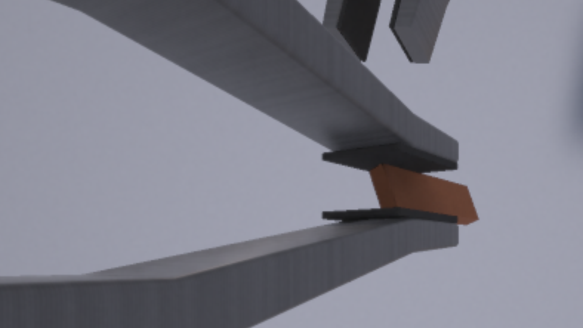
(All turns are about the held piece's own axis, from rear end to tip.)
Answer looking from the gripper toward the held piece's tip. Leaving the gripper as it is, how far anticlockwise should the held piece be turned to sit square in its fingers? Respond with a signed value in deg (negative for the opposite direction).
-20.9
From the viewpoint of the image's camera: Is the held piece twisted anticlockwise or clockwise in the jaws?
Anticlockwise
